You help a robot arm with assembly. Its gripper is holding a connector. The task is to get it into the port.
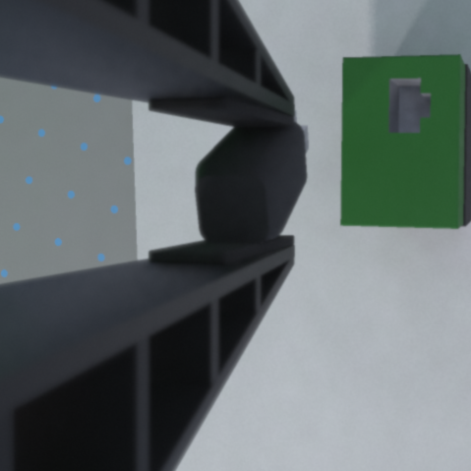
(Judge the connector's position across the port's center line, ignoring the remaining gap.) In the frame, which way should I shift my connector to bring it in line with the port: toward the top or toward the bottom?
top
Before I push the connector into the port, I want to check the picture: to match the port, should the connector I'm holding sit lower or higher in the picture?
higher
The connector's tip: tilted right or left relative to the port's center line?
Left
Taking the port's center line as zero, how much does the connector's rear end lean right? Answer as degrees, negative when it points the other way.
+6
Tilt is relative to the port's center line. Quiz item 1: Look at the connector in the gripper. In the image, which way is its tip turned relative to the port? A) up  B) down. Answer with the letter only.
A
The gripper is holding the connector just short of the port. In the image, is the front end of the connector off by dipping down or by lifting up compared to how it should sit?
up
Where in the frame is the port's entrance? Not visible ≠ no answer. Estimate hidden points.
(404, 105)
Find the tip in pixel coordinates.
(282, 137)
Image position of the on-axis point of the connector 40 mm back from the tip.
(241, 196)
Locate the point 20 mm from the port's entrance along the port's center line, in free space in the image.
(390, 96)
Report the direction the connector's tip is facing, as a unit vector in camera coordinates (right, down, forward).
[0.13, -0.30, 0.95]
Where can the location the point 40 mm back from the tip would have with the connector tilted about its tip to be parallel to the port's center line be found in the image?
(212, 123)
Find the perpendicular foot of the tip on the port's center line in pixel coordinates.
(397, 100)
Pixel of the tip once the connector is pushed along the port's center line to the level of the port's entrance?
(296, 139)
